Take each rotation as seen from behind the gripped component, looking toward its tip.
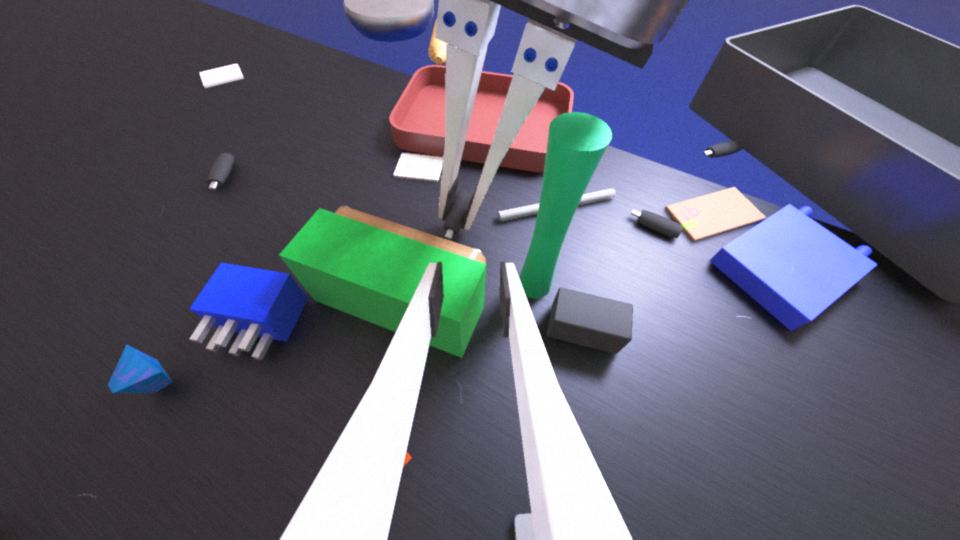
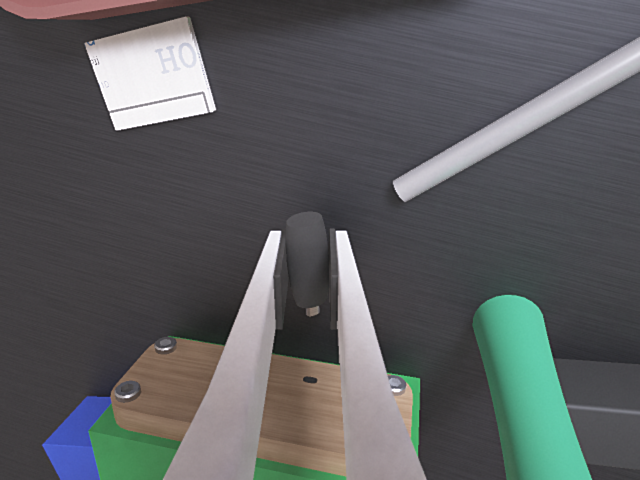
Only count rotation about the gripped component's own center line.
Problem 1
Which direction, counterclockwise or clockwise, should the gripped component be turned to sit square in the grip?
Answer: Clockwise

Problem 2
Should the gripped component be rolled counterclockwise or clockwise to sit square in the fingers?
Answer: Clockwise
